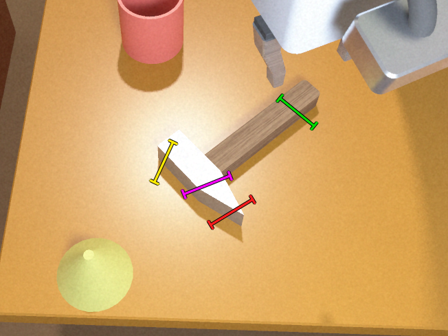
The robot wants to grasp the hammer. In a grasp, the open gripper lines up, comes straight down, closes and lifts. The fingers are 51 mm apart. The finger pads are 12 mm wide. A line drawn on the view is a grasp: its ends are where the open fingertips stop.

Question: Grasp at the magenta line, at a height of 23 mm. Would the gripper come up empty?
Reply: No.
